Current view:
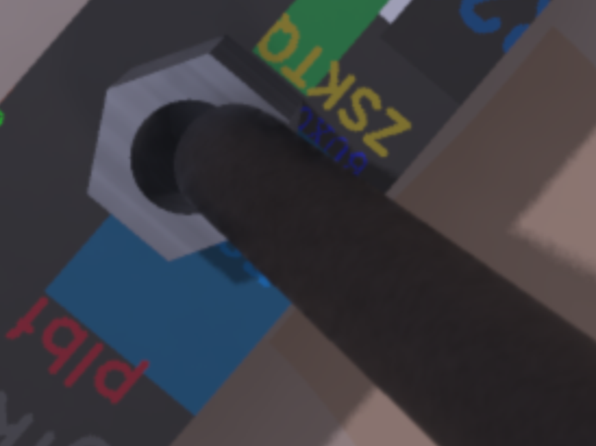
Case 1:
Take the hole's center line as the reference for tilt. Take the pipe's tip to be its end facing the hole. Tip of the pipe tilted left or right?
Left
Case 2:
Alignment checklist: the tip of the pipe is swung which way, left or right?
left
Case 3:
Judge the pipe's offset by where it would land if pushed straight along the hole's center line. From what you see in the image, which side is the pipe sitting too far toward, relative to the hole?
The right
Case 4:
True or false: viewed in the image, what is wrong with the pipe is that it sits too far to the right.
True
